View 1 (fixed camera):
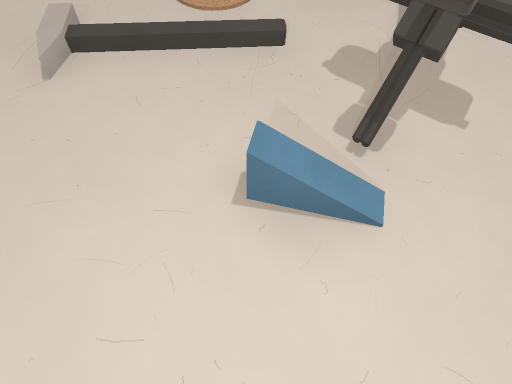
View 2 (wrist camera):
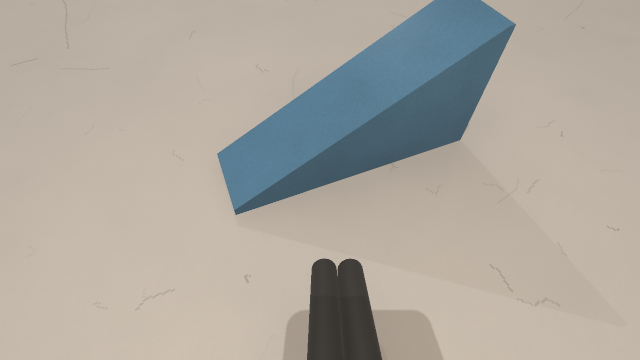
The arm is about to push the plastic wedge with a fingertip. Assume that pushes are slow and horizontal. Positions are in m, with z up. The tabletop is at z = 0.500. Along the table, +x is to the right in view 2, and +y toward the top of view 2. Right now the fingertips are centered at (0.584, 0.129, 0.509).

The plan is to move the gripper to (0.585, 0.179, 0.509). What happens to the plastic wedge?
It slides, and turns clockwise by about 15° (seen from above).
